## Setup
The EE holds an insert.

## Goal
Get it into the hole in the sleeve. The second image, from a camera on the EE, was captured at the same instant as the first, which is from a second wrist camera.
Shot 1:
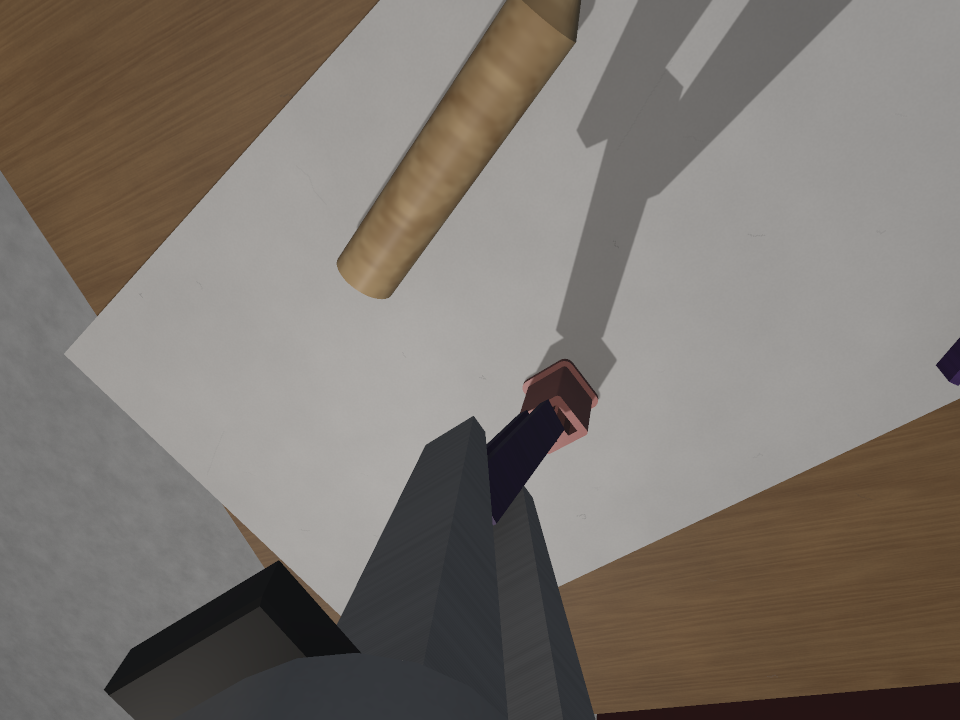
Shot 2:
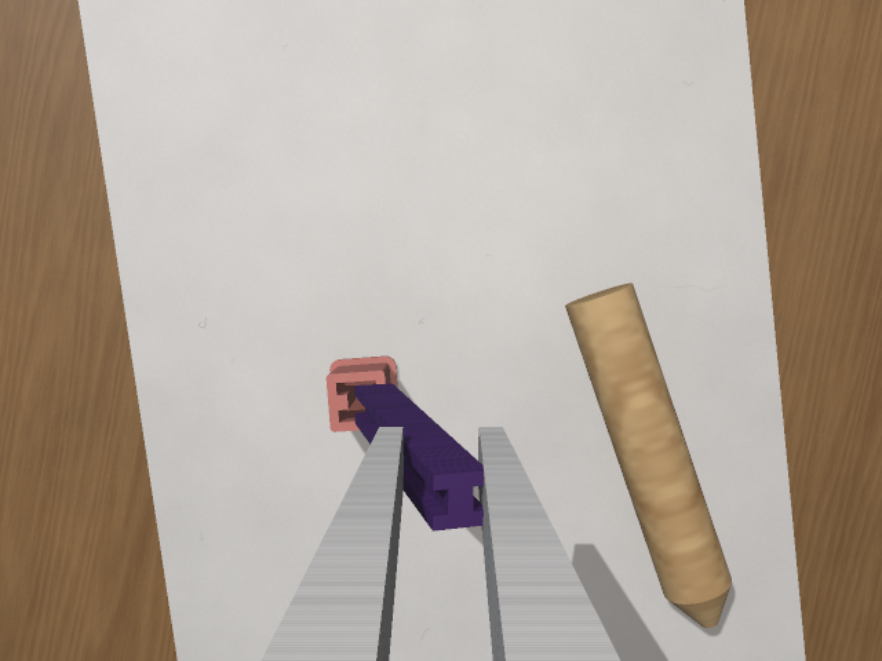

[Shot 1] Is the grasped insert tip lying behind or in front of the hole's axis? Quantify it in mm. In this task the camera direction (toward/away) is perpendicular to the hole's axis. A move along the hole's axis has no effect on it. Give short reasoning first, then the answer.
Tip at [541, 421], hole at [552, 425]
Gap along the axis ≈ 4.9 mm
Pushed straight in, it lands at [543, 413]
Its miss has a component of 9.3 px toward the viewer
Scale that way ≈ 2.54 px/mm
Offset = 9.3 / 2.54 = 3.7 mm
Answer: 3.7 mm in front

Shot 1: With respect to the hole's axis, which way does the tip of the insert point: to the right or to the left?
right

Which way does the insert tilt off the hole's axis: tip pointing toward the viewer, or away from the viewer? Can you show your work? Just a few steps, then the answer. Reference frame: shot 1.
Tip at [541, 421]
50 mm back along its center line: [500, 468]
If it were straight, that would be at [515, 520]
The difference has a component of 40.7 px toward the viewer
At about 3.03 px/mm, that's 40.7 / 3.03 = 13.4 mm
Its tail end leans asin(13.4 / 50) = 16° that way, so its tip points away from the viewer
Answer: away

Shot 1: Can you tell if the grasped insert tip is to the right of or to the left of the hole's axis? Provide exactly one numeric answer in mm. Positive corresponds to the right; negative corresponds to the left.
-3.8

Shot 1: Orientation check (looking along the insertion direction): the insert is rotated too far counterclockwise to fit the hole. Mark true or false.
False

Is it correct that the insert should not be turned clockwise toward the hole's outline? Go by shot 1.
Yes

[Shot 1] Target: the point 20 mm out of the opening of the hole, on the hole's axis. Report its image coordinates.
[544, 459]

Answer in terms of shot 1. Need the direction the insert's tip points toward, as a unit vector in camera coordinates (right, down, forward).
[0.30, -0.16, 0.94]

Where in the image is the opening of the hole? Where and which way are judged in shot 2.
[357, 401]

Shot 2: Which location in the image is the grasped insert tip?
[373, 403]

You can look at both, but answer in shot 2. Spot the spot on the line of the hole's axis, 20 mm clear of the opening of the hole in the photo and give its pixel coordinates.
[349, 413]

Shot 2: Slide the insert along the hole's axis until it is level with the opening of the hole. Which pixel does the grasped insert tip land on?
[375, 400]
